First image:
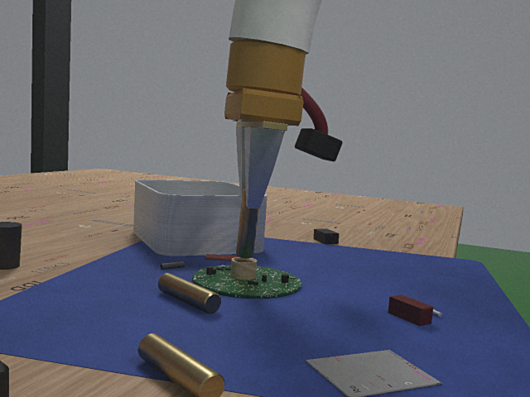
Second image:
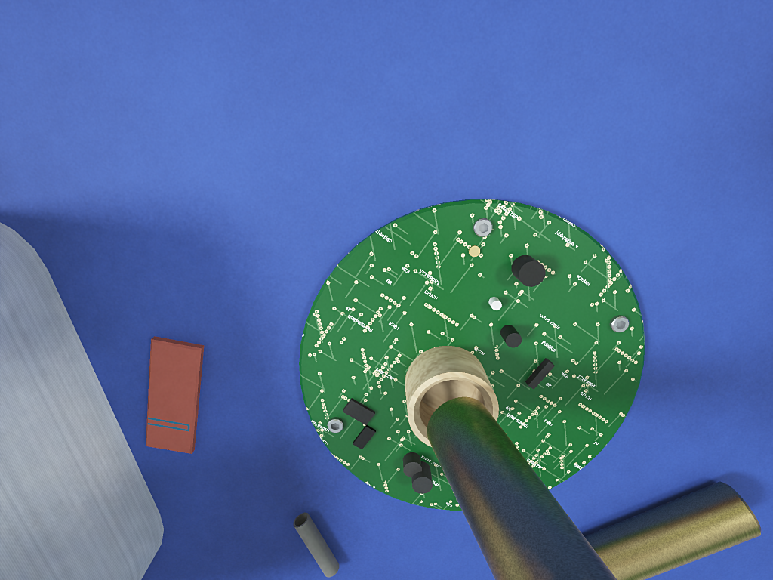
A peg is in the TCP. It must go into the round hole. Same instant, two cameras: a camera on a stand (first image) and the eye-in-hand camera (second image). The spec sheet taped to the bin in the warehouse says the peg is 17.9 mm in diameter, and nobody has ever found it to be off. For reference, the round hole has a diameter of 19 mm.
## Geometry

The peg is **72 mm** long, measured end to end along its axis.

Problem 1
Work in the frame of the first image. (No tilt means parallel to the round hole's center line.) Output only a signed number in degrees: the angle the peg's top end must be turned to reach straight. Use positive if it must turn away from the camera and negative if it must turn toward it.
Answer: 11

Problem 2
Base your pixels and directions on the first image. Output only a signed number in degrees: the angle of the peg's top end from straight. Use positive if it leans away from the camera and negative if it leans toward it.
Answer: -11

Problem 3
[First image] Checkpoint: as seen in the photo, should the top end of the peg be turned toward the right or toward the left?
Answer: left

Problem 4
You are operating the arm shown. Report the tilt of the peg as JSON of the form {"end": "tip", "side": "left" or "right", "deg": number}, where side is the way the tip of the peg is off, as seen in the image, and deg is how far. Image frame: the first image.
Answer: {"end": "tip", "side": "left", "deg": 3}
